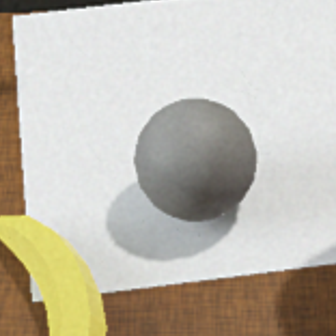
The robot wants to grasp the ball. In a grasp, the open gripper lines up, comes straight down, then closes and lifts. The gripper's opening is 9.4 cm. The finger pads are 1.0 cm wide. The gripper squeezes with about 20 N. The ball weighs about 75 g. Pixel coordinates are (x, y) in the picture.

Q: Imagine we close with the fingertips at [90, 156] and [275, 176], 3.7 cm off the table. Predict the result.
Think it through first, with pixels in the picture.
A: Way in: clear.
The fingers overlap it by 2.5 cm from their tips.
Width at the pads: 5.8 cm
Once gripped, the pads press on it about 20° from head-on.
Weight: about 75 g
Center of mass: [195, 159], 1.1 cm horizontally from the middle of where it's gripped
The pads can hold that.
Answer: It's held firmly, and lifts cleanly.
